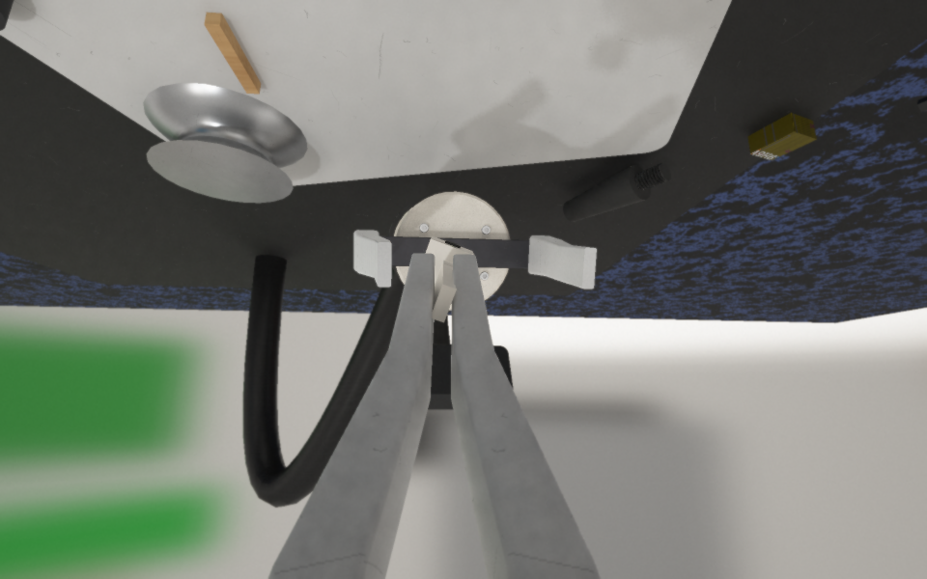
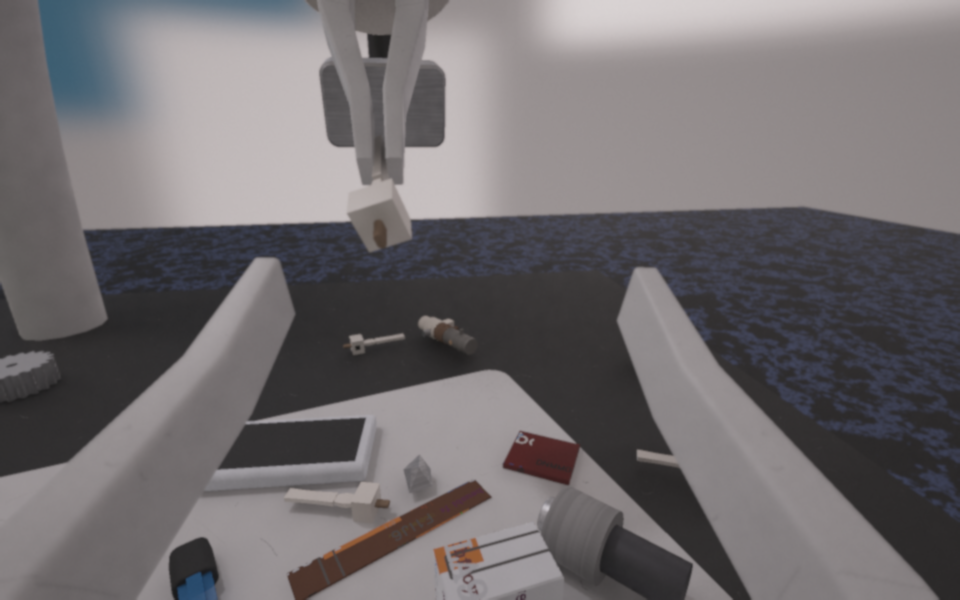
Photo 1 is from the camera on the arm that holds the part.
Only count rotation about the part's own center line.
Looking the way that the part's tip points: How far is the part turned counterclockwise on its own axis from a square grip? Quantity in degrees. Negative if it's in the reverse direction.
-19

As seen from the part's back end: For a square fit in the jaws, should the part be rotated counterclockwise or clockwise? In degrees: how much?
19° counterclockwise

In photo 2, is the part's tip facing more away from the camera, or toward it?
toward

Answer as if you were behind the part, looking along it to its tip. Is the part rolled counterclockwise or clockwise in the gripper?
clockwise

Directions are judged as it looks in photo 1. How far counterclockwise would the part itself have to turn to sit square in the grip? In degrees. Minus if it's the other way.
19
